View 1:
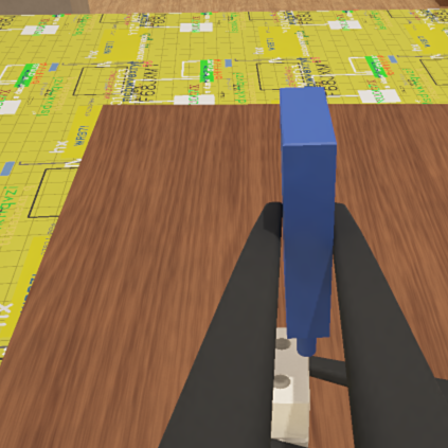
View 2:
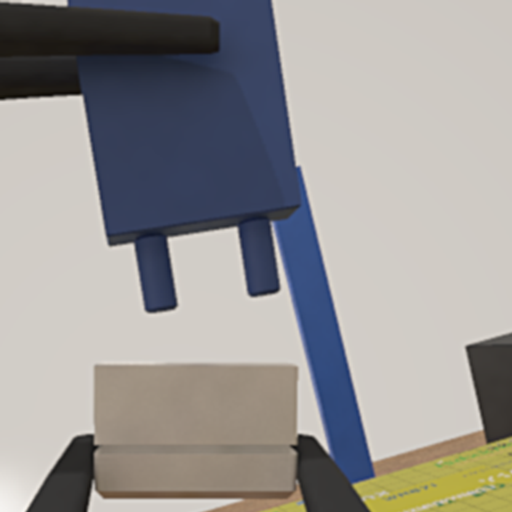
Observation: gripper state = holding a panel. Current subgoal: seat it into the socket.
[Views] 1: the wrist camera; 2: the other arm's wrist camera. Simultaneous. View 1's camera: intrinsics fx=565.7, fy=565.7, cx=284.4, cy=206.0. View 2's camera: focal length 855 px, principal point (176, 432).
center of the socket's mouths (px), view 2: (194, 363)
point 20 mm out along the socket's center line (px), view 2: (195, 252)
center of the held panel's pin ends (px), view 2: (213, 303)
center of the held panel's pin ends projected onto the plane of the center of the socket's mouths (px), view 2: (213, 364)
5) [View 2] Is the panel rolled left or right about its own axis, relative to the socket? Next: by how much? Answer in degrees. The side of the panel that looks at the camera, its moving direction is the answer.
right, 3 degrees
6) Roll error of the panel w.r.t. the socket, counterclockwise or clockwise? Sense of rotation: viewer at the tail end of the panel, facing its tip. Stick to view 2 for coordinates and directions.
counterclockwise
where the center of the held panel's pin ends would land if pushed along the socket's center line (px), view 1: (304, 355)
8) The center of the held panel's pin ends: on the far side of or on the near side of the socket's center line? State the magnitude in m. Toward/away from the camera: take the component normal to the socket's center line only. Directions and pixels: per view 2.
near side, 0.0073 m
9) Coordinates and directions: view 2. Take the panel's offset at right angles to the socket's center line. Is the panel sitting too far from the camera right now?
No
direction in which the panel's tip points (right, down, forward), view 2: [0.16, 0.98, 0.08]
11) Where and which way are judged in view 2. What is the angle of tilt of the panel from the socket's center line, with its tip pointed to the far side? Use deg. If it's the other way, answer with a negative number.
-1
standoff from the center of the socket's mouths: 0.0105 m
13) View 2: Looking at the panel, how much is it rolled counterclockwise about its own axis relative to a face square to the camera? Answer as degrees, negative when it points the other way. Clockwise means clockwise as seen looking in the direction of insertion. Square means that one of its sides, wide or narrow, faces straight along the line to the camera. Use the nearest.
6
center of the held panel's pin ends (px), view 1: (304, 328)
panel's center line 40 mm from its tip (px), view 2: (176, 69)
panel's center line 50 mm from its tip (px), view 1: (305, 196)
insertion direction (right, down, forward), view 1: [-0.01, 0.91, 0.42]
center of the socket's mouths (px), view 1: (281, 361)
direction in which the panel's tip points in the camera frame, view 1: [0.02, 0.83, 0.55]
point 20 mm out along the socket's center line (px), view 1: (281, 309)
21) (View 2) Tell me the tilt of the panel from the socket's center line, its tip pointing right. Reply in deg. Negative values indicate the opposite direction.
9
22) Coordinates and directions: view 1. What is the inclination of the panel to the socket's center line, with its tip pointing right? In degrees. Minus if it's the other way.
1
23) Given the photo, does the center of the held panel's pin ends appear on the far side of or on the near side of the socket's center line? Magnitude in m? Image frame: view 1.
far side, 0.0031 m
